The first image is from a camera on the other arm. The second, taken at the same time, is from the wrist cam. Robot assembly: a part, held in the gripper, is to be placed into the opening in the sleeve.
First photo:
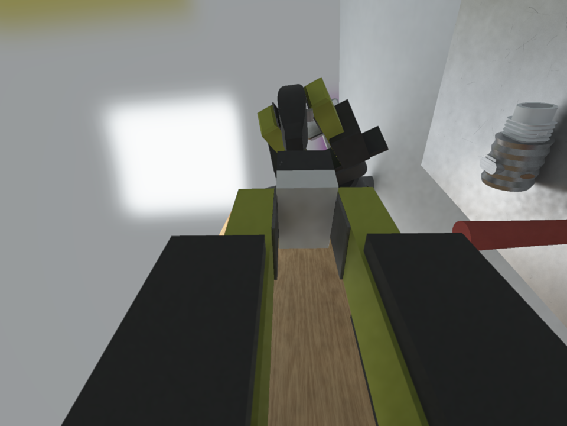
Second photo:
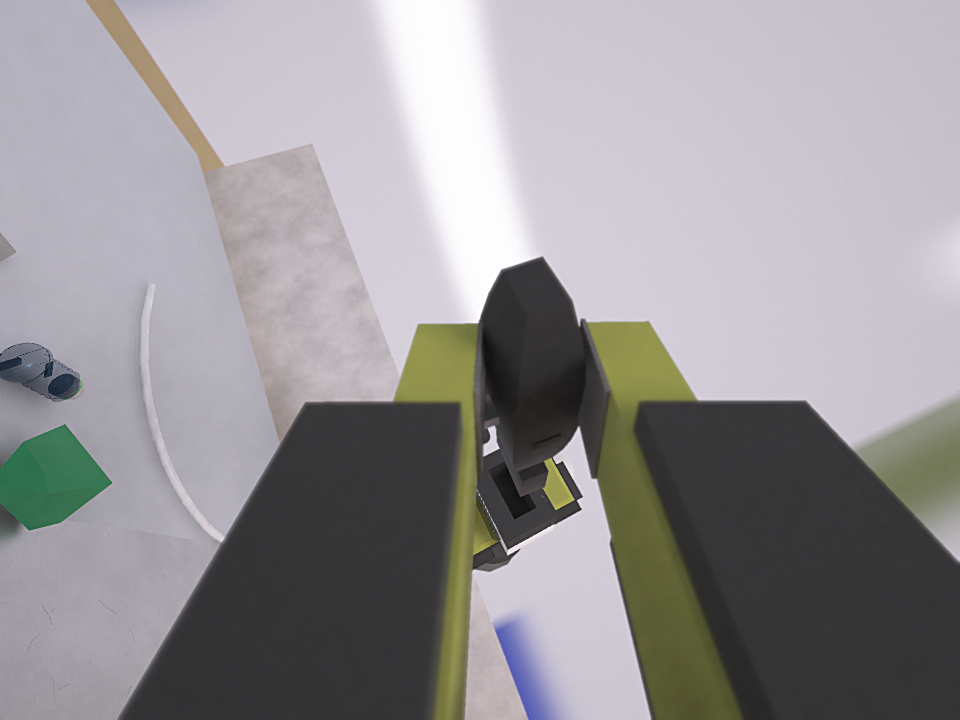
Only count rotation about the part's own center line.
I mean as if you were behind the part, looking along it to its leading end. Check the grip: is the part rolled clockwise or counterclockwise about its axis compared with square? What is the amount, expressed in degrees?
counterclockwise, 22 degrees
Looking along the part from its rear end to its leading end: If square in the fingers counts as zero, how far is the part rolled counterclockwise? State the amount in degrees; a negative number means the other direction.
22
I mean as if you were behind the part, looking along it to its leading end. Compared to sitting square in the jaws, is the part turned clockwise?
no
